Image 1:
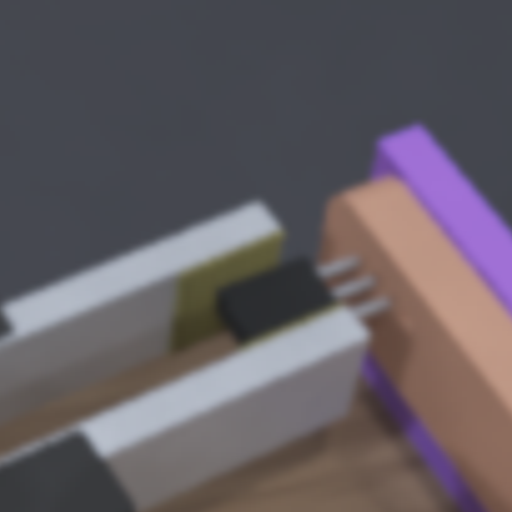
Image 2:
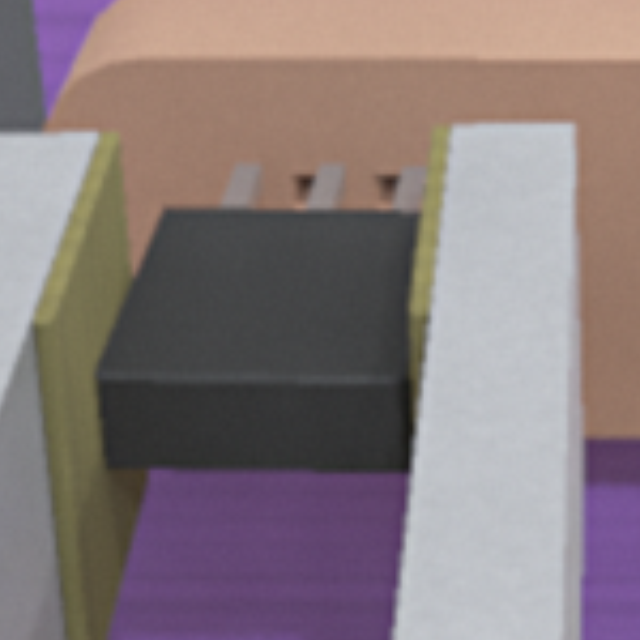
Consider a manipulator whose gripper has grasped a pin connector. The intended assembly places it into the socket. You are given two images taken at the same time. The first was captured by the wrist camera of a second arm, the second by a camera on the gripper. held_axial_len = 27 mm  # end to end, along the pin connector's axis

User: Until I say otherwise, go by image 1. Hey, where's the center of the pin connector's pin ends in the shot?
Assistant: (373, 281)
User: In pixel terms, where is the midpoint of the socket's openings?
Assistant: (390, 299)
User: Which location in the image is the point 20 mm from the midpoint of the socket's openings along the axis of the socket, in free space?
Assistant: (291, 340)
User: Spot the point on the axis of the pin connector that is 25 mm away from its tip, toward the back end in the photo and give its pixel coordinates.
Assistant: (246, 329)
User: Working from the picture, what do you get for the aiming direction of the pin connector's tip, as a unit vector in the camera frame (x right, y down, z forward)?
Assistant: [0.91, -0.34, 0.25]
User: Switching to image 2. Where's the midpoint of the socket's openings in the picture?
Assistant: (394, 194)
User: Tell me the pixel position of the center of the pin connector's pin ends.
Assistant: (333, 175)
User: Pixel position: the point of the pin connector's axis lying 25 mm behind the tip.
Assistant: (258, 406)
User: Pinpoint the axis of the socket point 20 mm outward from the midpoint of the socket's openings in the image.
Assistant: (348, 376)
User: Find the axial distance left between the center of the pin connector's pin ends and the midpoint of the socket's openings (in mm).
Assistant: 2 mm
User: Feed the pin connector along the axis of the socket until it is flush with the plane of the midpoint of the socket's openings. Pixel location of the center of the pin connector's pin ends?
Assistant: (337, 160)
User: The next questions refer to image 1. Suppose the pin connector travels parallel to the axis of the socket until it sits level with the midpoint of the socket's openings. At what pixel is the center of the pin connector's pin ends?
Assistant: (382, 277)
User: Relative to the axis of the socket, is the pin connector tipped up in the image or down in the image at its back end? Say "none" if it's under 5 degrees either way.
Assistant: none
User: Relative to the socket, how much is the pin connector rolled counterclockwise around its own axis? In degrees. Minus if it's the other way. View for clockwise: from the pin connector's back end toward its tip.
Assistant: -0.2
